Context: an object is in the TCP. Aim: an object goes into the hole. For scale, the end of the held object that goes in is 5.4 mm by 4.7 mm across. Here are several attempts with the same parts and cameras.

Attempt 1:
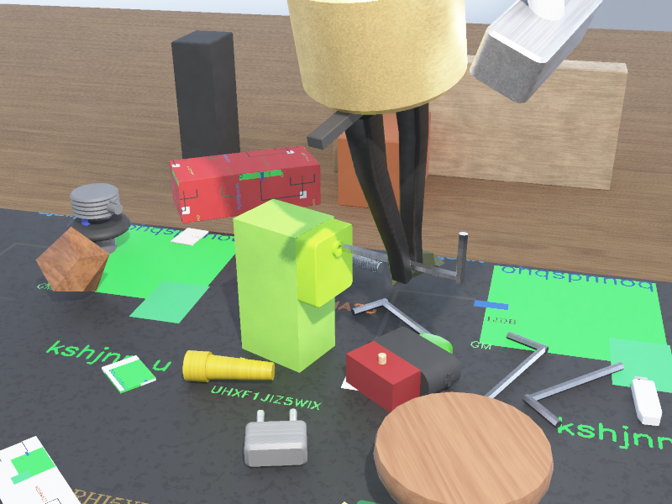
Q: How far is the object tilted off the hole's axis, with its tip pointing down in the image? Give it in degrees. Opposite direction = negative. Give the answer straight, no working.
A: 2.3
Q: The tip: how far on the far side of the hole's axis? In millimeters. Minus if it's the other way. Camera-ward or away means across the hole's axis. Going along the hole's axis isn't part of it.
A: 2.6
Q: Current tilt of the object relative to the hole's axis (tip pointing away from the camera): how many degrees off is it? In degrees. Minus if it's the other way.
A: -2.7
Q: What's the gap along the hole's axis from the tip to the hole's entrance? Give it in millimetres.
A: 1.5 mm

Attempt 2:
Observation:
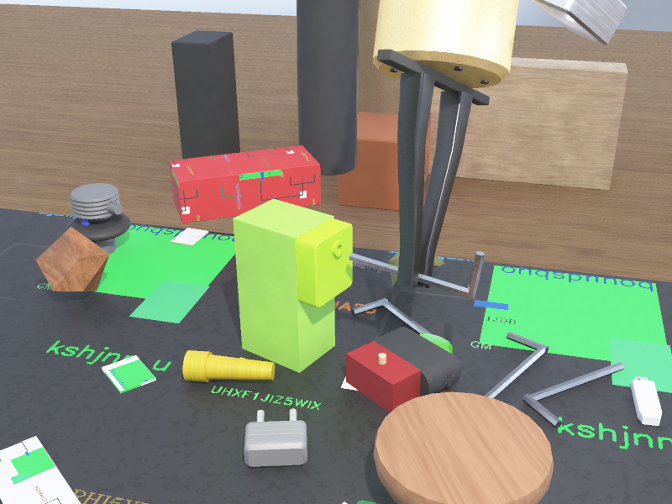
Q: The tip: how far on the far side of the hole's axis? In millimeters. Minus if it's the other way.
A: 4.9
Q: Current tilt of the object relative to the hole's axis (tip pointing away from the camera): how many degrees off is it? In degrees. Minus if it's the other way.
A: -13.9
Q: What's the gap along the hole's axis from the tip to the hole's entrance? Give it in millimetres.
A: 6.1 mm

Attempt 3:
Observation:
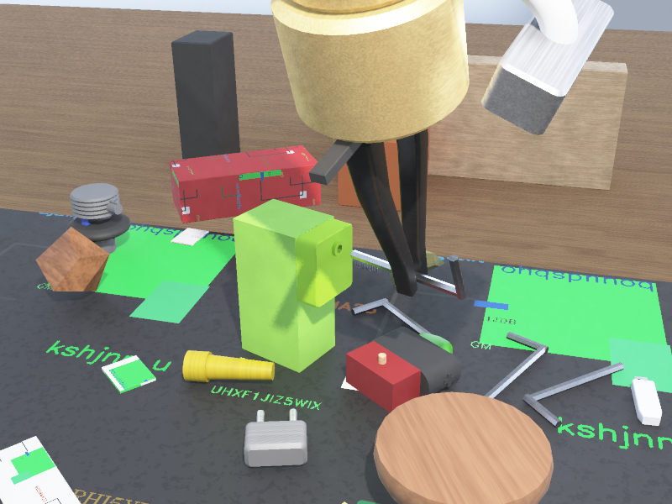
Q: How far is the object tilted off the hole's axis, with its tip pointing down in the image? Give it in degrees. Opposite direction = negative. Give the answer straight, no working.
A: -2.1
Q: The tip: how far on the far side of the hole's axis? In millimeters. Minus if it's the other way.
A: -1.5
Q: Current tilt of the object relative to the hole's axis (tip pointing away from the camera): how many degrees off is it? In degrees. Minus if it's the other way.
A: 4.7
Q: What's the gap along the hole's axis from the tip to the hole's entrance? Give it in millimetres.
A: 10.9 mm

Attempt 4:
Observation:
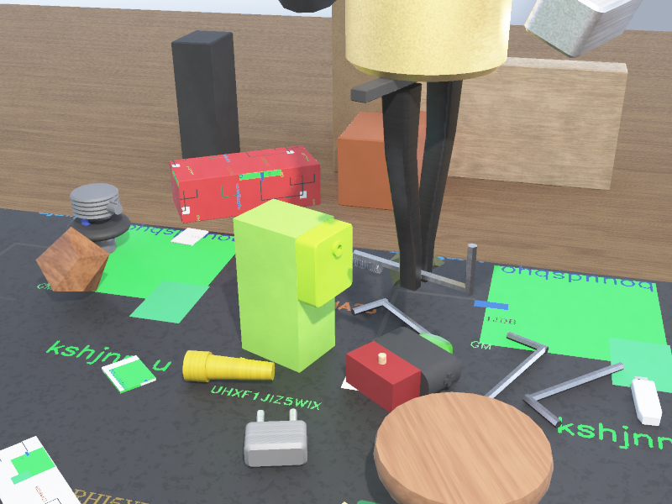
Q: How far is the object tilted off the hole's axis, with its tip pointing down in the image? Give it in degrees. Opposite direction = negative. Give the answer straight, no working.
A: 0.0
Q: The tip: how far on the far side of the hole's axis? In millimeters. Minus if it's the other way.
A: 0.0
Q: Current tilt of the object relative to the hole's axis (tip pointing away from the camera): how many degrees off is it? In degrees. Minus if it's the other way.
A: 0.0
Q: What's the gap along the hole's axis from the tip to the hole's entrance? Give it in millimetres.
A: 11.3 mm

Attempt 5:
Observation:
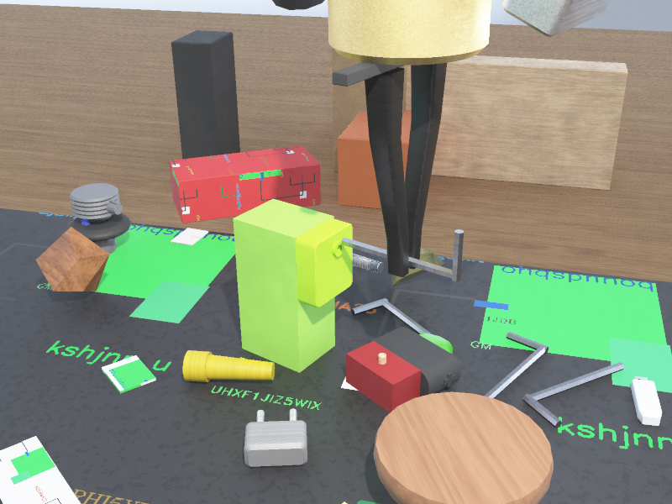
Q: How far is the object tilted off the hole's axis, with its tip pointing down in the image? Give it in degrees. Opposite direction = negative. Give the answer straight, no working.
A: 0.0
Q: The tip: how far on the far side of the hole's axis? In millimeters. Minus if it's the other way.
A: -3.3
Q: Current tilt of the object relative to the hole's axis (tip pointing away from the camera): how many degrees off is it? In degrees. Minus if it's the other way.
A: 0.0
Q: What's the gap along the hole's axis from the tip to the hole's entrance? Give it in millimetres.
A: 3.0 mm

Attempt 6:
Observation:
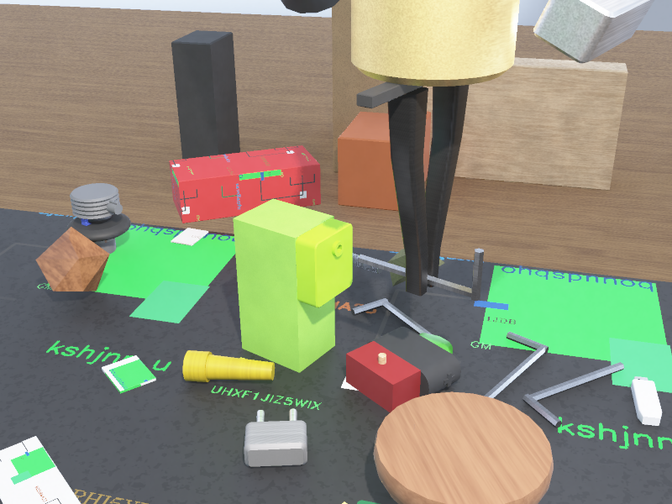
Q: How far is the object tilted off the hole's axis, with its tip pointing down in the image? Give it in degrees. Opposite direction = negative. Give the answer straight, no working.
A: 0.0
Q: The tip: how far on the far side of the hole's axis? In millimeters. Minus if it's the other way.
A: -1.1
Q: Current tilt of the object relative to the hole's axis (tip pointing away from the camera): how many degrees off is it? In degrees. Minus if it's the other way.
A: 0.0
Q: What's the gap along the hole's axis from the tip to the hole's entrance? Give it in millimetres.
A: 16.3 mm

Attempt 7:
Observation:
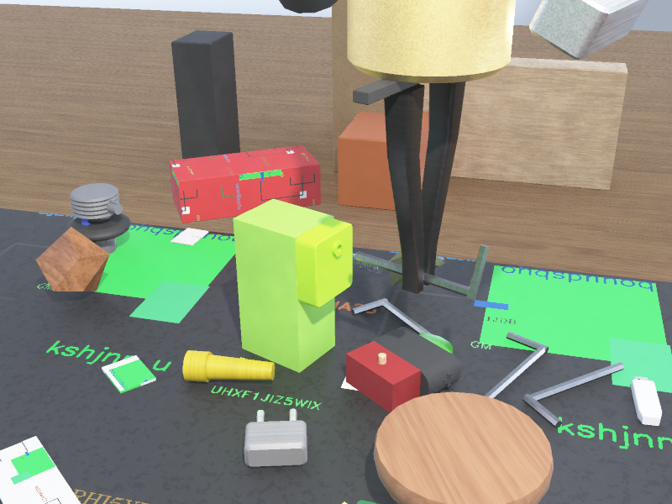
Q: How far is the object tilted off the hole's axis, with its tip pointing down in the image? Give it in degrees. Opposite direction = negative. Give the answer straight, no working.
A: -0.8
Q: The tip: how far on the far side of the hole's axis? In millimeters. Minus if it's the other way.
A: -2.8
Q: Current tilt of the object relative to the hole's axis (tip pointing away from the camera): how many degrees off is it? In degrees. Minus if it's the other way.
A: -0.4
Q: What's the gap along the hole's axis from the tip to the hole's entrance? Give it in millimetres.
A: 14.5 mm

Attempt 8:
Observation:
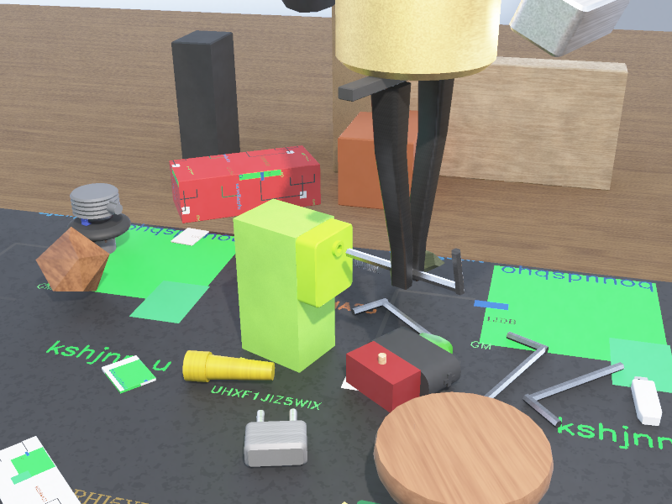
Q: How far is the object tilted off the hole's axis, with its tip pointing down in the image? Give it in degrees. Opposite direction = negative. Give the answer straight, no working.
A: -0.5
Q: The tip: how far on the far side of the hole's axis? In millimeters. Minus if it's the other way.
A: -1.1
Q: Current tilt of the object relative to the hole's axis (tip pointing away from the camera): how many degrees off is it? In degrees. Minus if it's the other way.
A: 1.0
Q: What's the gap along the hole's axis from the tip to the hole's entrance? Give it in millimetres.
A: 6.8 mm
